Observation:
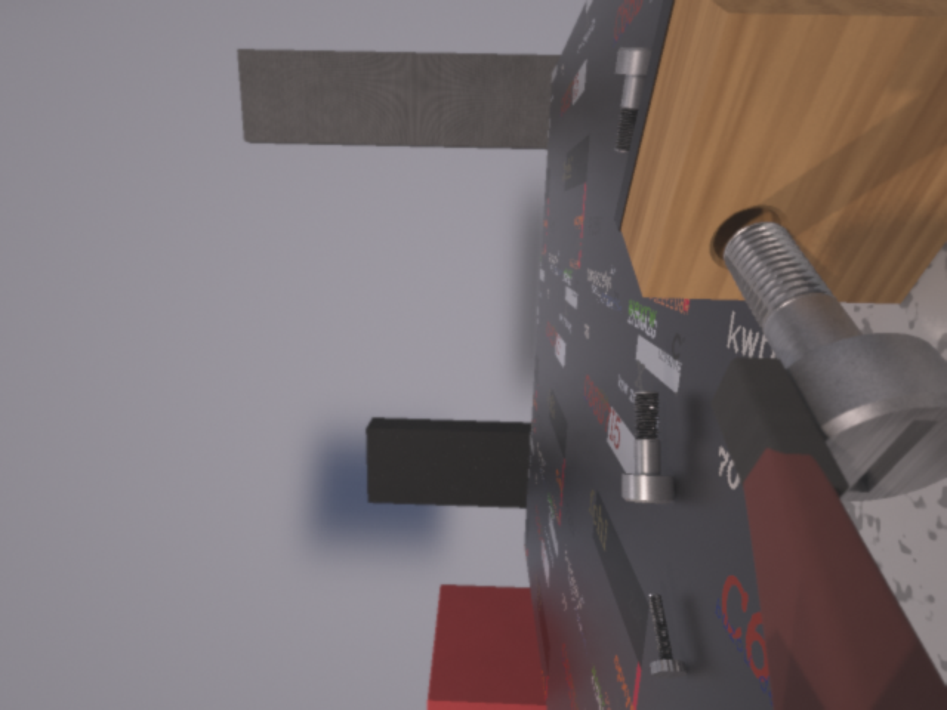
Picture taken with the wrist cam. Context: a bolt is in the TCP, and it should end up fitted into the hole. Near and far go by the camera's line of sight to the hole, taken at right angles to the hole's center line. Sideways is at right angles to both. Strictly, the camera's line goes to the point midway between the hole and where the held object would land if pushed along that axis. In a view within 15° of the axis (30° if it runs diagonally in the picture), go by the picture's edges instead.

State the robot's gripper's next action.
It's lined up and straight, so slide it straight in.
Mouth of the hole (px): (748, 239)
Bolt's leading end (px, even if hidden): (754, 247)
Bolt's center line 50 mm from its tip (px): (843, 386)
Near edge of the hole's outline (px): (735, 217)
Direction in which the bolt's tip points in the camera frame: [0.04, -0.70, 0.71]
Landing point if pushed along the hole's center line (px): (749, 239)
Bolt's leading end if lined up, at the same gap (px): (753, 247)
